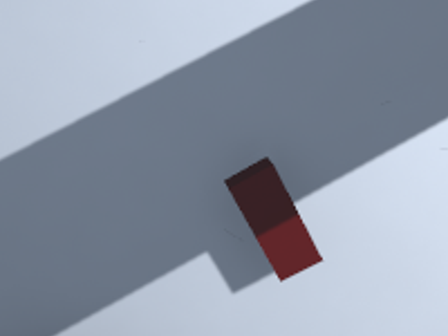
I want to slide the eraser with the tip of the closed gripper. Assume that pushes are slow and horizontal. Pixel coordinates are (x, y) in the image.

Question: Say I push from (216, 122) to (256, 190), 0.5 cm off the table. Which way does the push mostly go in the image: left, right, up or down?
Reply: down

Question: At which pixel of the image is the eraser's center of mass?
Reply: (273, 220)

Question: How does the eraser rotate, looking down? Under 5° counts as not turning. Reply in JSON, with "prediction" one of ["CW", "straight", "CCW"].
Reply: {"prediction": "straight"}
